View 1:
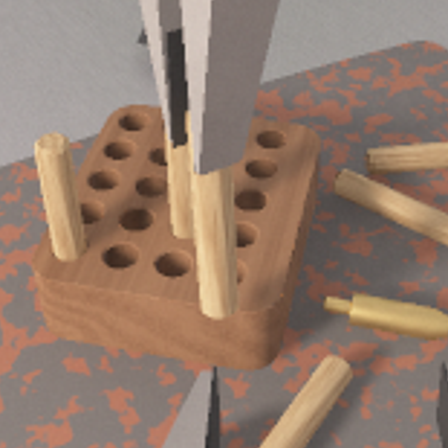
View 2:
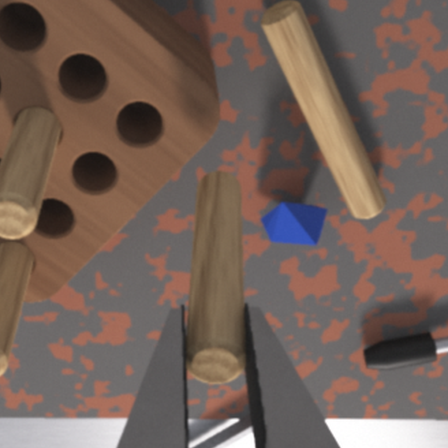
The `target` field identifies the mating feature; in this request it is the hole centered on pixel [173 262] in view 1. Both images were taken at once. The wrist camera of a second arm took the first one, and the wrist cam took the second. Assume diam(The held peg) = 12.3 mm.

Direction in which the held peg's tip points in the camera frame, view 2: [0.06, -0.55, 0.83]
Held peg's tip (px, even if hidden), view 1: [219, 308]
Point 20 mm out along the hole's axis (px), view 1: [170, 221]
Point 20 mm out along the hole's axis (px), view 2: [88, 207]
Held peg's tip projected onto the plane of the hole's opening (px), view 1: [220, 327]
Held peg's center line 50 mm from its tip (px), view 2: [216, 292]

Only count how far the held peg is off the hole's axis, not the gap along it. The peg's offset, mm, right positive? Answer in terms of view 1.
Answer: 15.0 mm

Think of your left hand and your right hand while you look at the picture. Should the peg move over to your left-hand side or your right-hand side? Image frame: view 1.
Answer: It should move over to the left-hand side.
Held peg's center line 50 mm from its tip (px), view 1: [212, 184]
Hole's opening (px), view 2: [94, 173]
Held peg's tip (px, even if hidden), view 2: [219, 188]
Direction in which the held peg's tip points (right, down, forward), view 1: [0.00, 0.70, 0.71]
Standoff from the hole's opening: 9.5 mm

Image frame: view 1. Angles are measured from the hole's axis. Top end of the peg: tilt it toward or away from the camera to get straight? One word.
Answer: toward

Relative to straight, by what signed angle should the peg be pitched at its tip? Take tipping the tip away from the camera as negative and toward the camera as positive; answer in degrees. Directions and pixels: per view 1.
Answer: -4°

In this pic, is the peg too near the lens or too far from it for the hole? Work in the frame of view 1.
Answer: Too near

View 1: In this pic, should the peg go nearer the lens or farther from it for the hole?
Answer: Farther
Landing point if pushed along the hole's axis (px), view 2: [217, 172]
